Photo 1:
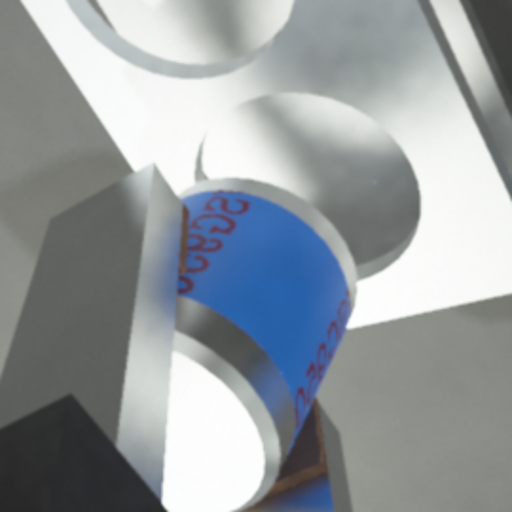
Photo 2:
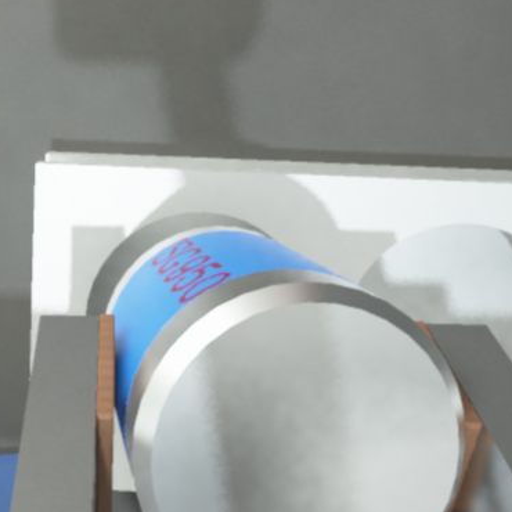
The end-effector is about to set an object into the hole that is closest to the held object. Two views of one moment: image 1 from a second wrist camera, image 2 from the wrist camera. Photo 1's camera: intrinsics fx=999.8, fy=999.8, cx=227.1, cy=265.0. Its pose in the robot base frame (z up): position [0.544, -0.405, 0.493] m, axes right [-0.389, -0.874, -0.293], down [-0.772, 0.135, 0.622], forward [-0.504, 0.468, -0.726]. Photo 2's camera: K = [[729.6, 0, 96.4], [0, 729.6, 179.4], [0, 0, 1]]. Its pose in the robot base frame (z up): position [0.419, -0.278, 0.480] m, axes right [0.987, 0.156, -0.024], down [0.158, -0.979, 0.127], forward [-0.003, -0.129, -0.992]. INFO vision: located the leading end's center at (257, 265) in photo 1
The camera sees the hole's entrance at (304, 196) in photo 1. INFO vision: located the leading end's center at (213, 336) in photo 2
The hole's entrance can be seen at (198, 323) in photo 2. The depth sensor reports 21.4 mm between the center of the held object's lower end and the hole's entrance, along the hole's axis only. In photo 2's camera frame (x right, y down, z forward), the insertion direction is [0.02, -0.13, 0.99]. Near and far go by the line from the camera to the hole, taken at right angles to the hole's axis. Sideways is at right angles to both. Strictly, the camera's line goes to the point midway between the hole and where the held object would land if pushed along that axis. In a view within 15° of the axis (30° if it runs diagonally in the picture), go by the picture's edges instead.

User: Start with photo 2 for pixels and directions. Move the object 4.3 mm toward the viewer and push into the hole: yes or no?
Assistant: No. That move goes the wrong way. Swing the object's rear end 6.1 degrees to the left, pivoting on its leading end. Move the object 4.3 mm away from the viewer. Then guide it straight in.
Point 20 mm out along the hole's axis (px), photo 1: (279, 255)
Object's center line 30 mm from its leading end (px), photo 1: (195, 362)
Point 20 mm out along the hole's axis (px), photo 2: (210, 358)
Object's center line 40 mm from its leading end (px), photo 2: (286, 430)
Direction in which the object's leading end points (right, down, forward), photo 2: [-0.08, -0.09, 0.99]
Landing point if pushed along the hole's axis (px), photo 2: (200, 302)
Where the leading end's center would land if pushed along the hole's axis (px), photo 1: (284, 201)

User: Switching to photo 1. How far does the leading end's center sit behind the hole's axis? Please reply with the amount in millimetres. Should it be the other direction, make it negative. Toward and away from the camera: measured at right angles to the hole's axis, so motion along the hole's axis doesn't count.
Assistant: 3.3

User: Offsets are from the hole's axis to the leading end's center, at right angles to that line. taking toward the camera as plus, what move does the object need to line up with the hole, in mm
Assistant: +3.3 mm

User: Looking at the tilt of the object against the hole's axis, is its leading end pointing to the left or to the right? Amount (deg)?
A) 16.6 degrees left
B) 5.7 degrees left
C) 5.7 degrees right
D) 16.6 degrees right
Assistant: C
